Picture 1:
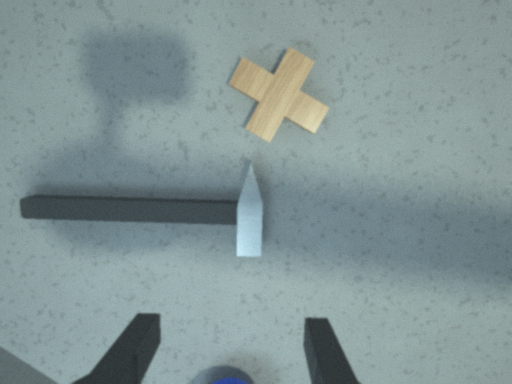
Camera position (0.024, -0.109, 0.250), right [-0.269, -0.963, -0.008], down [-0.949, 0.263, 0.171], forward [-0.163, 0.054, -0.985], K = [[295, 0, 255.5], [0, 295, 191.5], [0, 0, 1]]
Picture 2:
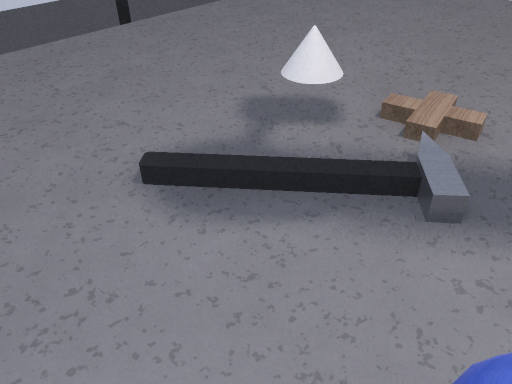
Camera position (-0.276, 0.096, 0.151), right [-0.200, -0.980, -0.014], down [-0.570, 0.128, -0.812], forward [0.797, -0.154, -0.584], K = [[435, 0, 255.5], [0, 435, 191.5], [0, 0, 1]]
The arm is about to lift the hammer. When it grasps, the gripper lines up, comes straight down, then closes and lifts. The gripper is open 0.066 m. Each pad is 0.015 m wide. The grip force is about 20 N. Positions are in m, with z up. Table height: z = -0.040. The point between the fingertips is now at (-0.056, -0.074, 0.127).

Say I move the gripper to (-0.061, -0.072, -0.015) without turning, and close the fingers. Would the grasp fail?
Yes.
